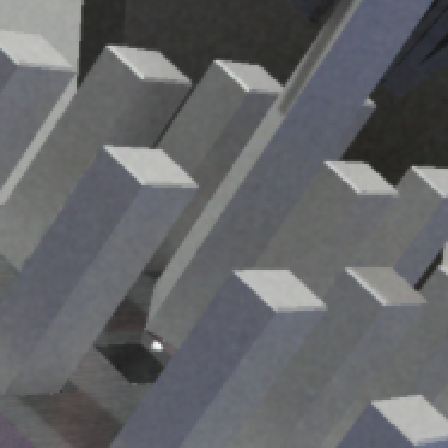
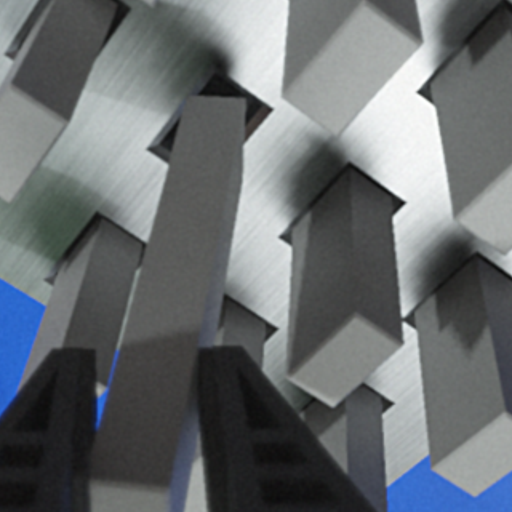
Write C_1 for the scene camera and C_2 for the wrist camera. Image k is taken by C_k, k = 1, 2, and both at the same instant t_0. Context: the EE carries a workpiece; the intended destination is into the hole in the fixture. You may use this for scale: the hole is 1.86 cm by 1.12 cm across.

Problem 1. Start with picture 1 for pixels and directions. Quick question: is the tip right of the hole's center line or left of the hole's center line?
Right

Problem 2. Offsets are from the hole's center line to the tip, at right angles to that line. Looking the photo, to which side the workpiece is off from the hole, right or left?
Right

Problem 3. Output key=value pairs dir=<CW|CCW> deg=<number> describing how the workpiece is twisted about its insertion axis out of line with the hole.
dir=CCW deg=35.4

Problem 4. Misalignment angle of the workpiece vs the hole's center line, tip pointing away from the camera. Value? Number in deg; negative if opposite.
6.3

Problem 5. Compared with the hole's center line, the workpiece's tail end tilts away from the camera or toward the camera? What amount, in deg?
Toward, 6.3 degrees

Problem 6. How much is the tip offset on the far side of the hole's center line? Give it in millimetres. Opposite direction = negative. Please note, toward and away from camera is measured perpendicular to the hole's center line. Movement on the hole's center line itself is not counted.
3.1

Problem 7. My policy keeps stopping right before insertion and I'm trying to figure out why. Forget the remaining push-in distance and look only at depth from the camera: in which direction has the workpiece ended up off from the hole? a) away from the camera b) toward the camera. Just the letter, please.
a

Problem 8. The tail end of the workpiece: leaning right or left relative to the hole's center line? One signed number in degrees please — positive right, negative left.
-1.1
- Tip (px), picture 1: [172, 321]
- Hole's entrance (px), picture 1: [138, 356]
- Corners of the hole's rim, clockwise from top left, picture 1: [92, 339], [144, 335], [182, 373], [131, 378]
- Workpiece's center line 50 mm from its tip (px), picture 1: [308, 117]
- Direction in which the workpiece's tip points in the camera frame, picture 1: [-0.52, 0.71, 0.48]
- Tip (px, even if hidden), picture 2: [216, 138]
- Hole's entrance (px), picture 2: [208, 129]
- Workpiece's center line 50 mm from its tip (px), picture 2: [175, 323]
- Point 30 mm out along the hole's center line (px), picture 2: [193, 211]
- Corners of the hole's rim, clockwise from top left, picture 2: [213, 76], [262, 110], [203, 179], [157, 147]
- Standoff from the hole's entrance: 8.7 mm
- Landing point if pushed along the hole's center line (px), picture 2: [220, 116]
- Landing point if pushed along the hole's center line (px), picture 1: [148, 356]
